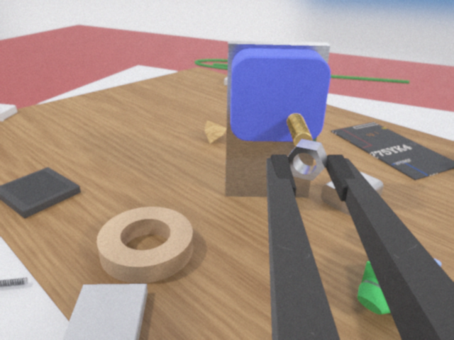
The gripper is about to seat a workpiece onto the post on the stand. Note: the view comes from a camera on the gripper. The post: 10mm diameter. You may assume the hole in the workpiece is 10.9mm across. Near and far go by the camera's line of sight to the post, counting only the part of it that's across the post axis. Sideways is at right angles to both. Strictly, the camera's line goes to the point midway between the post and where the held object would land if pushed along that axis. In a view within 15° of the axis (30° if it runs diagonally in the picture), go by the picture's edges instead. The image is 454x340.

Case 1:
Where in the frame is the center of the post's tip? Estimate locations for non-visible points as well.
[303, 141]
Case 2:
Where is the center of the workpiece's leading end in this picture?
[309, 155]
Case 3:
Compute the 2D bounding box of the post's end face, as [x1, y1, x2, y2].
[293, 133, 312, 149]
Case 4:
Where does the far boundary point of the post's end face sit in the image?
[306, 149]
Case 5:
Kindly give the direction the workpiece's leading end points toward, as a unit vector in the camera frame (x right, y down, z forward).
[0.44, -0.45, 0.78]
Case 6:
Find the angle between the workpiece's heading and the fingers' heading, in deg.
26.2°
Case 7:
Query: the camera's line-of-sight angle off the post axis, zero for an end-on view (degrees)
27.5°
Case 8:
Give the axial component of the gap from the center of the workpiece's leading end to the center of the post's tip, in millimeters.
17 mm
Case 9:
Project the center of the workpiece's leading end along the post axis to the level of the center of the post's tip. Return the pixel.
[303, 140]
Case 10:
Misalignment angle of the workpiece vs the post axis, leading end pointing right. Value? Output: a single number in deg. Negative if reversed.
24.0
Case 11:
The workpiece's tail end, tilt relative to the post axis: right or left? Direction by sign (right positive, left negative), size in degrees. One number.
-24.0
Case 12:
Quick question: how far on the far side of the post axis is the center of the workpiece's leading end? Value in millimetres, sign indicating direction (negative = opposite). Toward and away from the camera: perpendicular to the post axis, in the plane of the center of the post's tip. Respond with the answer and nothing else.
0
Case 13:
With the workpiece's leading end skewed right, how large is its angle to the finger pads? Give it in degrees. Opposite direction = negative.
26.2
